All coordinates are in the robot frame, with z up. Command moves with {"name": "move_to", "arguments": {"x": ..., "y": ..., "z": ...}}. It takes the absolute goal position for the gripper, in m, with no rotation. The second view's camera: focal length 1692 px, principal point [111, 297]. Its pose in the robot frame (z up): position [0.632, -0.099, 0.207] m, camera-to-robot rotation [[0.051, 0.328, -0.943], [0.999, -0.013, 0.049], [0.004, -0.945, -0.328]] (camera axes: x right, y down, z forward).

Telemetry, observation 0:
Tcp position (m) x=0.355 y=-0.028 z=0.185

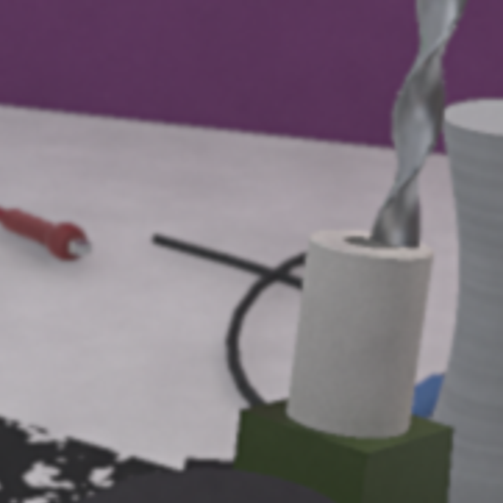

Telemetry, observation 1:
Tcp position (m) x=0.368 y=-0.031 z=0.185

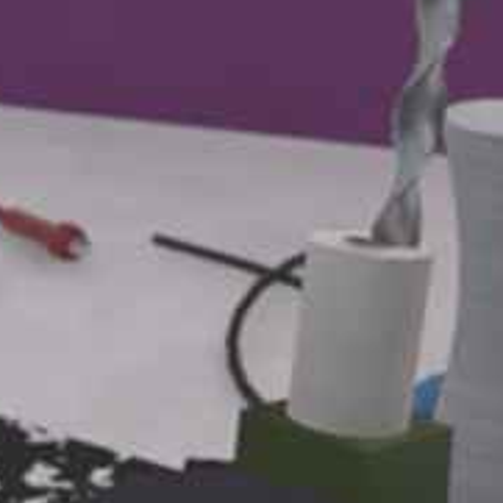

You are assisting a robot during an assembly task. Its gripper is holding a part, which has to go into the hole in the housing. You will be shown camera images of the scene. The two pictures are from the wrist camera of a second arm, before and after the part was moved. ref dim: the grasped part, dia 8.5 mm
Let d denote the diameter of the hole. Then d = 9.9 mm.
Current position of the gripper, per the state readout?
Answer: x=0.368 y=-0.031 z=0.185
